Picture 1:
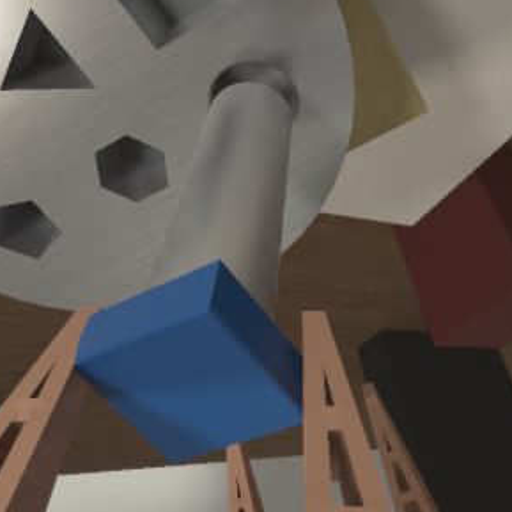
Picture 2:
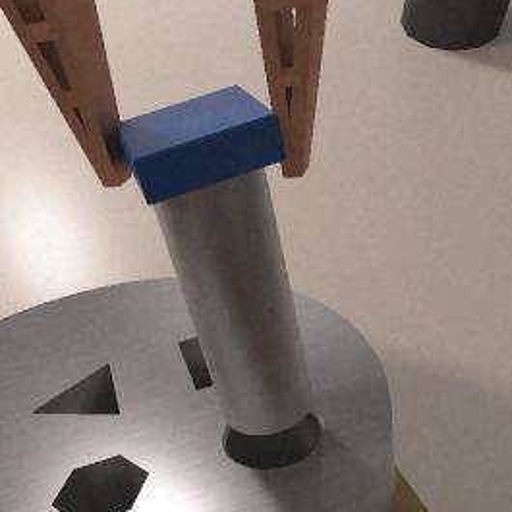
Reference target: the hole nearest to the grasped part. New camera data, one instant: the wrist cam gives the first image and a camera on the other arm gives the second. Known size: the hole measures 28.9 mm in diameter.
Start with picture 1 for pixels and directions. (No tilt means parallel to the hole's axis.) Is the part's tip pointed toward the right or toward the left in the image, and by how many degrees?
Toward the right, 2°
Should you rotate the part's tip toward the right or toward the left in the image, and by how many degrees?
Toward the left, 2°
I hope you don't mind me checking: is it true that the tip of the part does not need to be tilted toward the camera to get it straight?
Yes
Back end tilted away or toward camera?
away
